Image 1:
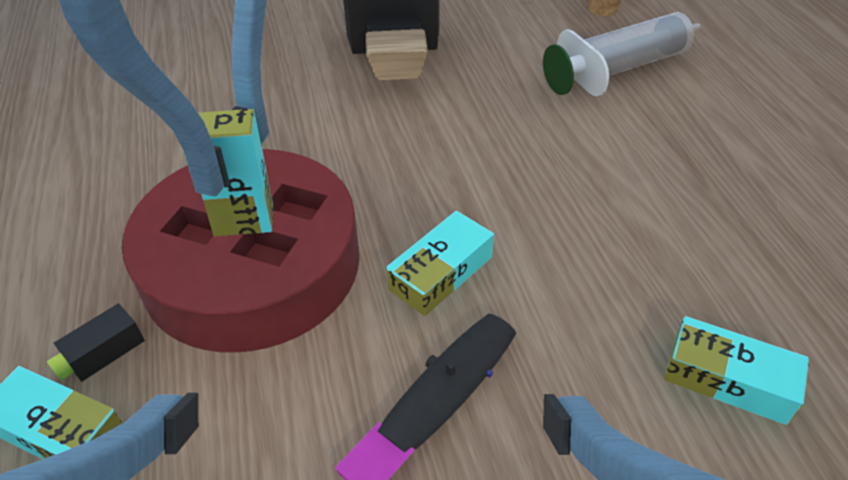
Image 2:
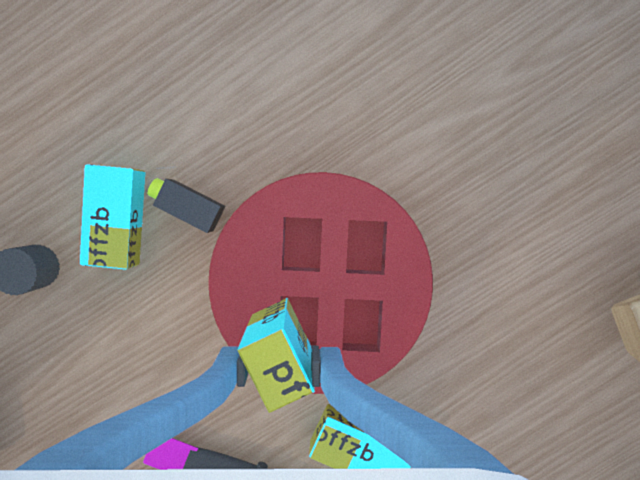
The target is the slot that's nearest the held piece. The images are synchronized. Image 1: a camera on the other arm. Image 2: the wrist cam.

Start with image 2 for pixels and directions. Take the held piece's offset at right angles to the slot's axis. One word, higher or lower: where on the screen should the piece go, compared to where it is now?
lower

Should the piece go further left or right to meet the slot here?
right

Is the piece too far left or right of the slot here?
left

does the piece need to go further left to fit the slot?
no

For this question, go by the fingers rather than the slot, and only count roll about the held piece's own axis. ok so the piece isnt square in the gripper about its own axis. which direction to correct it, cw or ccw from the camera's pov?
cw

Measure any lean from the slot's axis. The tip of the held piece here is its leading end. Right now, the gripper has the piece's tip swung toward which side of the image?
Left

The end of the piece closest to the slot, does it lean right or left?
It leans left.

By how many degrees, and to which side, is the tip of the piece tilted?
3° to the left

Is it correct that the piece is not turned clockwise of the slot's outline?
Yes

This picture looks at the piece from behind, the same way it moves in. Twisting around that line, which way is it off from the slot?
Counterclockwise.
